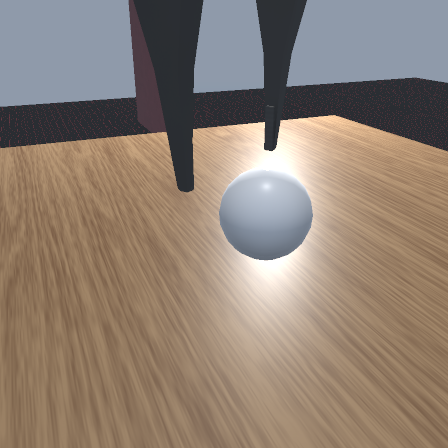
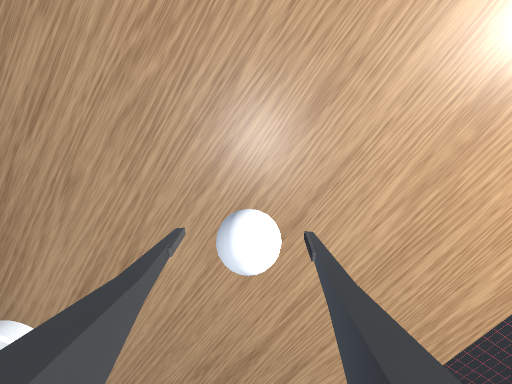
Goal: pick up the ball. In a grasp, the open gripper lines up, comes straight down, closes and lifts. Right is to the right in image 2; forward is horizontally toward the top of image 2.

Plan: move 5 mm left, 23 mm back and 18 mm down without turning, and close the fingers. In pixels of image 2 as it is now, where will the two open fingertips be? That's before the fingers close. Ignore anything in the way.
(188, 246) and (292, 249)

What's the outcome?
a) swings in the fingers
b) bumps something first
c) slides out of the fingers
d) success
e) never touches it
d
